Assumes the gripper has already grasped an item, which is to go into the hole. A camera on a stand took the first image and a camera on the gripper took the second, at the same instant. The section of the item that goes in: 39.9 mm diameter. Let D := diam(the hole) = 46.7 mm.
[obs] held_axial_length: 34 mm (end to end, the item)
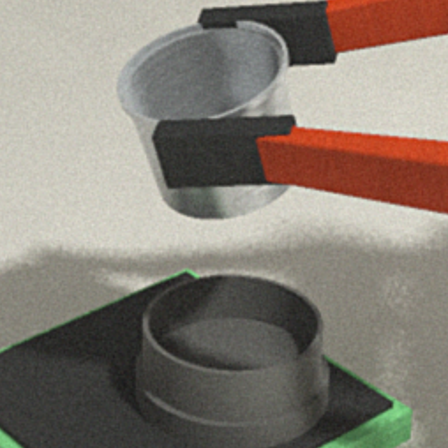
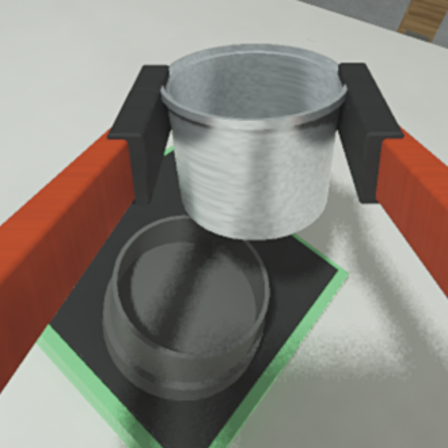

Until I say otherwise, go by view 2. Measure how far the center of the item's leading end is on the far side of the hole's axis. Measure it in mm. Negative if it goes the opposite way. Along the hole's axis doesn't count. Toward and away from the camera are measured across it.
6

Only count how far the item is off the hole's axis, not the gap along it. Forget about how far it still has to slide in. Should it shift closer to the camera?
Yes

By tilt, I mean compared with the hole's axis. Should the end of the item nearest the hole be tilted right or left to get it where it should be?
left

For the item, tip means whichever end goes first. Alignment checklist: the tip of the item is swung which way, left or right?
right

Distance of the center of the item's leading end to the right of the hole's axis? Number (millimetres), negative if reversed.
10

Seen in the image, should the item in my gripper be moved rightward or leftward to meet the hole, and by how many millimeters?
Leftward, 10 mm

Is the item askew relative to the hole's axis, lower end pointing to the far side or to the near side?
Near side

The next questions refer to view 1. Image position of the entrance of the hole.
[232, 321]

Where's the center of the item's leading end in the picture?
[229, 171]

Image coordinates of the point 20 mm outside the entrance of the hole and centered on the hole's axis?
[234, 257]

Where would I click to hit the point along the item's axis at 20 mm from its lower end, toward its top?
[213, 112]

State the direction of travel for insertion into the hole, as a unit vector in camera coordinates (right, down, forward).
[0.00, 0.94, 0.33]

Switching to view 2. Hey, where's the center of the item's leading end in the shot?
[253, 189]

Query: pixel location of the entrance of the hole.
[192, 278]

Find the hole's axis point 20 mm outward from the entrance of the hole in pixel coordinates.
[202, 239]

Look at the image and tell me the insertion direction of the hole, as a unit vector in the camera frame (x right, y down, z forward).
[-0.19, 0.78, 0.59]

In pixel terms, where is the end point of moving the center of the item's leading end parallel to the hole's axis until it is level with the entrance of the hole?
[227, 272]

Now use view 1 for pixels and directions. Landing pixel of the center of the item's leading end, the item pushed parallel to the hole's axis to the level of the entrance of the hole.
[227, 299]
